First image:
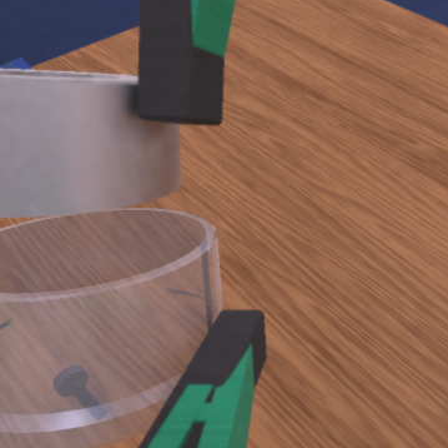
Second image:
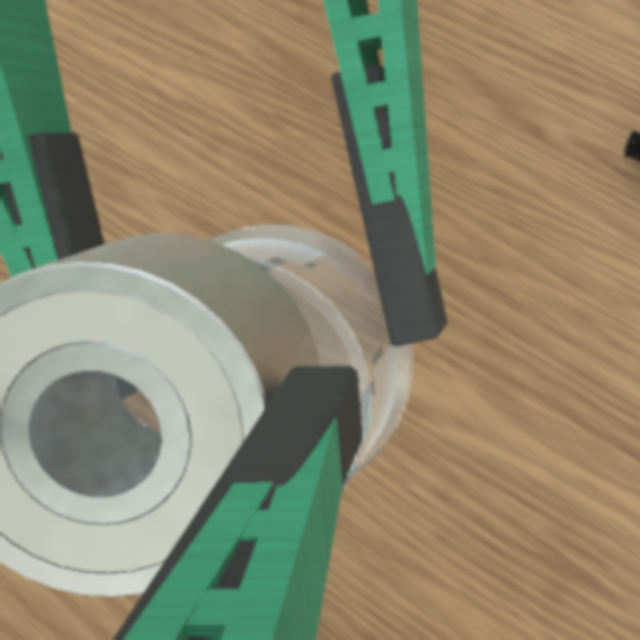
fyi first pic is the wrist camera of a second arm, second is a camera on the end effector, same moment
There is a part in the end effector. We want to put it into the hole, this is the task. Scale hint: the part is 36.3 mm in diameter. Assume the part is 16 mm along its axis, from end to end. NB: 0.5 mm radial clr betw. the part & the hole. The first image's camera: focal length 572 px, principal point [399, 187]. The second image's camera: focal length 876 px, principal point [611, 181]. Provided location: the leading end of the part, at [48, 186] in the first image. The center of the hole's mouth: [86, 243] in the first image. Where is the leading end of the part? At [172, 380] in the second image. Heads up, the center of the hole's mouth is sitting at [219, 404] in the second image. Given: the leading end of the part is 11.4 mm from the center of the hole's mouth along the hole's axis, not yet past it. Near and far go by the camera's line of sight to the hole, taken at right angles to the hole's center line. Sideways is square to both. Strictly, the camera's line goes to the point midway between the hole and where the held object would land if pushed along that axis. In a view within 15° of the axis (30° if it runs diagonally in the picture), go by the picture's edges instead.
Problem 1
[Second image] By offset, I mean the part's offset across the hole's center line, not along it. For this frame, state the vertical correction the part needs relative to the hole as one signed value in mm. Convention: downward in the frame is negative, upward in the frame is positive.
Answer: -6.6 mm
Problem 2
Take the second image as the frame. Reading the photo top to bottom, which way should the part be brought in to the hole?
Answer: Toward the bottom
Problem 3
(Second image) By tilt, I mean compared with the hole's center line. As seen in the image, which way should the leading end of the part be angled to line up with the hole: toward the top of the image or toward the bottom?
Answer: bottom
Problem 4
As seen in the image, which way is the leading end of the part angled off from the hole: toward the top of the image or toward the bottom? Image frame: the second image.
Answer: top
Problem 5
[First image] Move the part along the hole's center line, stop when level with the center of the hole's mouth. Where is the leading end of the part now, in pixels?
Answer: [59, 259]
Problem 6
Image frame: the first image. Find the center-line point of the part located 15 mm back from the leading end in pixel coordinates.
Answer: [41, 82]
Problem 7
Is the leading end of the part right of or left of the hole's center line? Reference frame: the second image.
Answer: Left
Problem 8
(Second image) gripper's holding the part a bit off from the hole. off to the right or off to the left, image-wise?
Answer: to the left
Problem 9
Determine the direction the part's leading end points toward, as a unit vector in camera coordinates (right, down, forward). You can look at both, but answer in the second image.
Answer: [0.00, -0.12, 0.99]
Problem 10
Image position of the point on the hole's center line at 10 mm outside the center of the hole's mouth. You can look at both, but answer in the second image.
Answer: [186, 429]
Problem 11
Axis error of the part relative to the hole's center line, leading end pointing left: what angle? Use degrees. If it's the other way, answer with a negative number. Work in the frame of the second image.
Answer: -2
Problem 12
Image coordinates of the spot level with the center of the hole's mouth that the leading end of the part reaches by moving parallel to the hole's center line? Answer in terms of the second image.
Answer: [212, 355]
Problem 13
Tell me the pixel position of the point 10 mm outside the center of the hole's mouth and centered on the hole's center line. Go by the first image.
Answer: [77, 184]
